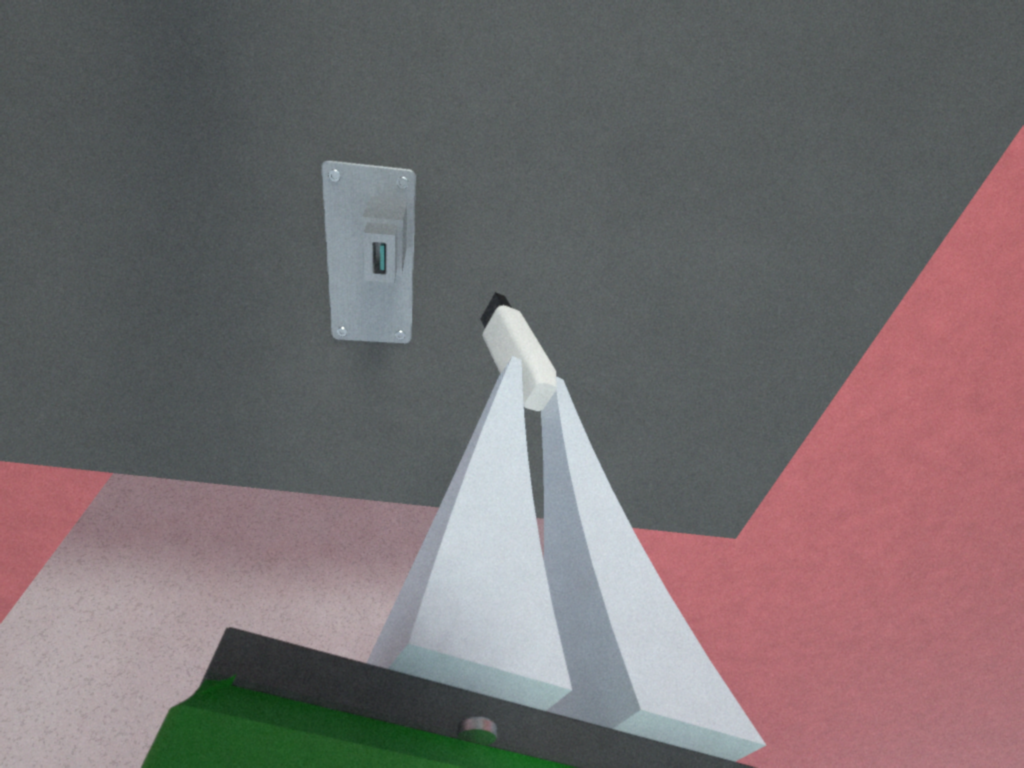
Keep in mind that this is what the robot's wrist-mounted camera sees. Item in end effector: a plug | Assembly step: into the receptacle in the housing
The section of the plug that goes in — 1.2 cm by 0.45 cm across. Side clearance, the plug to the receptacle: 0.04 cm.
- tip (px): x=492, y=307
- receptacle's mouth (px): x=379, y=258
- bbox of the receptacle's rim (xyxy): [372, 241, 386, 274]
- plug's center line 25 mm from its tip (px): x=512, y=344
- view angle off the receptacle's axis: 21°
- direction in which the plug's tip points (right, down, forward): [-0.29, -0.60, 0.75]
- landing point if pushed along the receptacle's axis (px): x=487, y=280
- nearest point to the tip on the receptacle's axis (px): x=372, y=284

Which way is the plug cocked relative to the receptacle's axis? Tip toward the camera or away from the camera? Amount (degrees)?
toward, 4°

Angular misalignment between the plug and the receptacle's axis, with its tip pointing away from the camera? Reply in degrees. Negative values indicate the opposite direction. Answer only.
-4

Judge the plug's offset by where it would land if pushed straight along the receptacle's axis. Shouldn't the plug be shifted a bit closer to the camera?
Yes

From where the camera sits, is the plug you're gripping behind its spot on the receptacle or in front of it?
Behind

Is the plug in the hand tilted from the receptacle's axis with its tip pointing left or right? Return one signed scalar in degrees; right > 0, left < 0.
-11

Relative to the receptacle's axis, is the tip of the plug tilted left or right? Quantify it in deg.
left, 11°

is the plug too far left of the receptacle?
no

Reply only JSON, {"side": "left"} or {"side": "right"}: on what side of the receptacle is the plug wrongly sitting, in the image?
{"side": "right"}

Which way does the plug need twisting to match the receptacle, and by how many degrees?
Counterclockwise, 22°

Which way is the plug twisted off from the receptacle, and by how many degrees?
Clockwise, 22°
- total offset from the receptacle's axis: 42.9 mm
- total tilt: 12°
